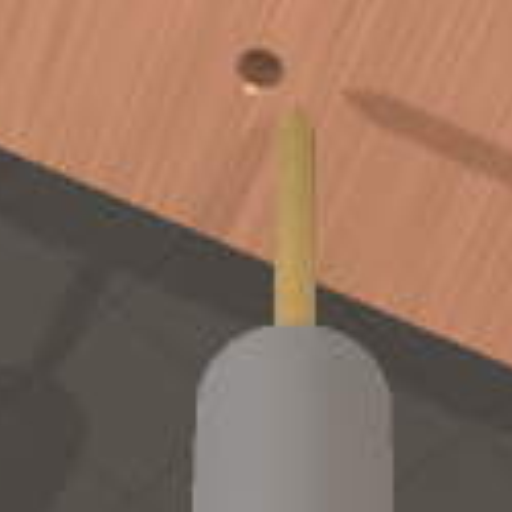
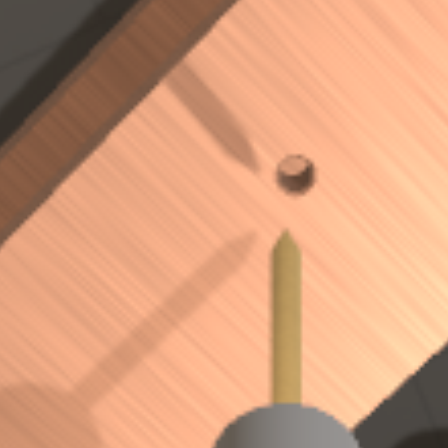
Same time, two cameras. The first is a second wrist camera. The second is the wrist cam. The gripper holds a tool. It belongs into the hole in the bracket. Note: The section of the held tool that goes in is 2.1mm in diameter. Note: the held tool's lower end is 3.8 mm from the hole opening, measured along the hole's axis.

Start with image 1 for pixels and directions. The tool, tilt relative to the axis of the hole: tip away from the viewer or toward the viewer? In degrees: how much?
3° away
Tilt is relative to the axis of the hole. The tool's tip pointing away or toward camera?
away
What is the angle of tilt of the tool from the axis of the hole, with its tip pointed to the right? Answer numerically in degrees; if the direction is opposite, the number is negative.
-8
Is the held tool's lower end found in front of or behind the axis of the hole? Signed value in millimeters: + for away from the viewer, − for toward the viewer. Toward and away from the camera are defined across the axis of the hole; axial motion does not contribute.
-1.0
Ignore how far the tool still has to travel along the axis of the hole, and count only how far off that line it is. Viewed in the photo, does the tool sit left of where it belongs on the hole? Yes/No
No
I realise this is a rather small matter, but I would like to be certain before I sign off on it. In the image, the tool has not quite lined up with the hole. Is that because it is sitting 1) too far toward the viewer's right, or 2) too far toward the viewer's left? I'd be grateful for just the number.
1
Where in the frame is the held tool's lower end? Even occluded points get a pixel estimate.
(296, 105)
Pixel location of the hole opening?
(260, 71)
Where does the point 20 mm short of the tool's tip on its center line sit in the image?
(294, 302)
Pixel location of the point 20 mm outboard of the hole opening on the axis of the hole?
(201, 263)
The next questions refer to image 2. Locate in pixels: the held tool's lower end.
(285, 231)
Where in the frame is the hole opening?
(295, 176)
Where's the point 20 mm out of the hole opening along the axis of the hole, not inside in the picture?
(312, 286)
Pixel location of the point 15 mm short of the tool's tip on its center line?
(285, 346)
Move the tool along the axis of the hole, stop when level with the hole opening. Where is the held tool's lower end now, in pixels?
(283, 211)
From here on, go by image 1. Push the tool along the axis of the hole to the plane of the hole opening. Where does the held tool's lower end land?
(306, 71)
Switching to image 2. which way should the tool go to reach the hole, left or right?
right
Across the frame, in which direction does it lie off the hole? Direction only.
left
